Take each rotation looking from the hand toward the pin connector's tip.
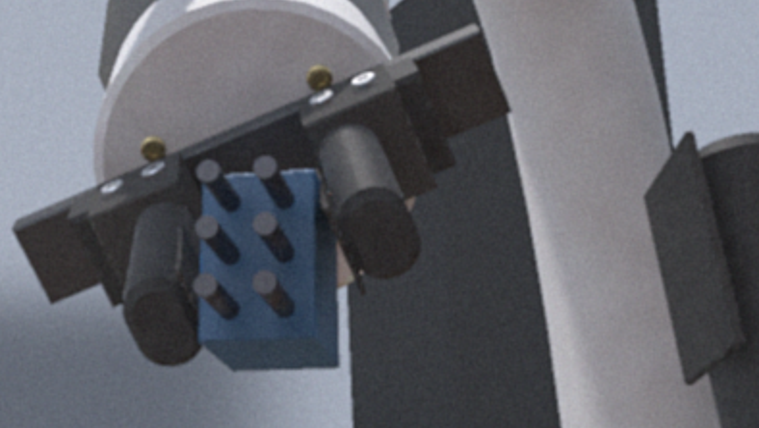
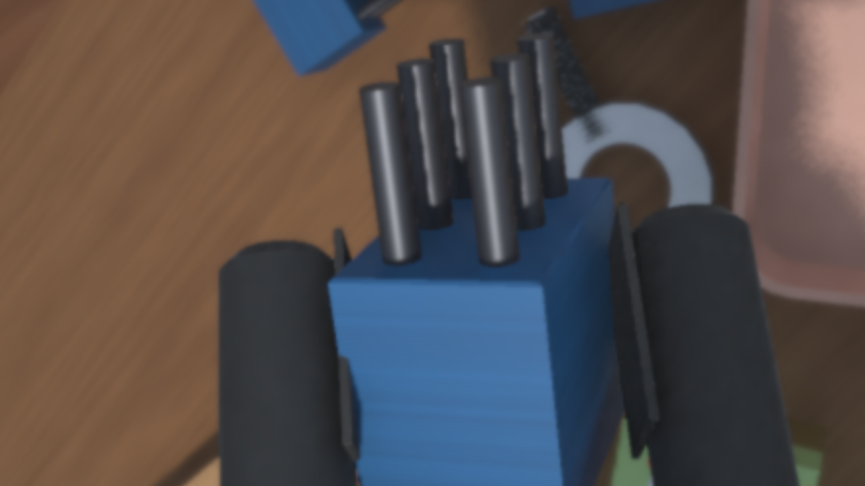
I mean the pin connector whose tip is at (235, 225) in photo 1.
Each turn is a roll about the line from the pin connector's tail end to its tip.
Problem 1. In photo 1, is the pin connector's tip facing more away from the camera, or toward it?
Toward
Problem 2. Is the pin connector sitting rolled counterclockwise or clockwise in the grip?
Counterclockwise
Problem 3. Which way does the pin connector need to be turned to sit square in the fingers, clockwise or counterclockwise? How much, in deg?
Clockwise, 19.7°
